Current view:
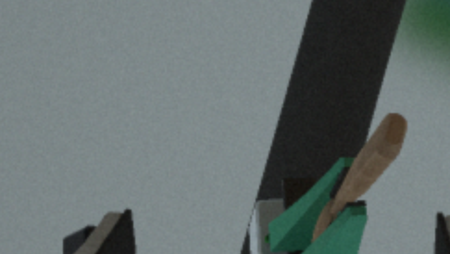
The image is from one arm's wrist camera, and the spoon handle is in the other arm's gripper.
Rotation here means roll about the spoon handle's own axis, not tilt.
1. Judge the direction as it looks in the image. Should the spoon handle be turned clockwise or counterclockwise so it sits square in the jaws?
Counterclockwise
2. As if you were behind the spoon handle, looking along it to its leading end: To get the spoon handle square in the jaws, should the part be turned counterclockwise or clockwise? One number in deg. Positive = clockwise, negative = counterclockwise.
24
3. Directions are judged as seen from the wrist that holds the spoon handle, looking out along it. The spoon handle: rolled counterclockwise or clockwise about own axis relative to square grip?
Counterclockwise
